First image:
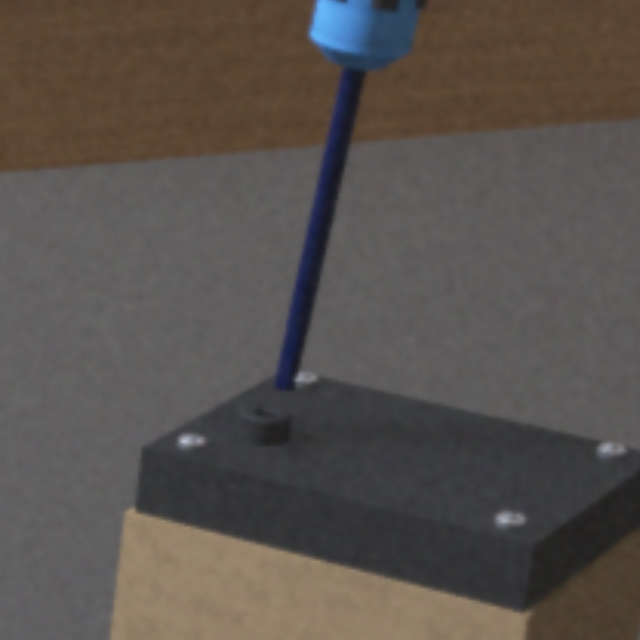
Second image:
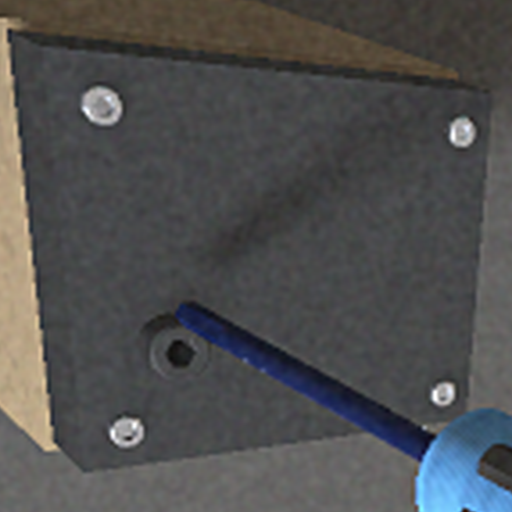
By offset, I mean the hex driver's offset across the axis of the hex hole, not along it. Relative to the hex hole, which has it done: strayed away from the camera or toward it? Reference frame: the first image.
away
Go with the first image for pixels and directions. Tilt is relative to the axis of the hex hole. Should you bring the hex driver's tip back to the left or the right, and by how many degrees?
The right, 4.5°
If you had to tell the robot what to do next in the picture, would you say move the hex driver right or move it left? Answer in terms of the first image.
I'd say move it left.
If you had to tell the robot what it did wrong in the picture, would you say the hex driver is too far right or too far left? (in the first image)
I'd say it's too far right.
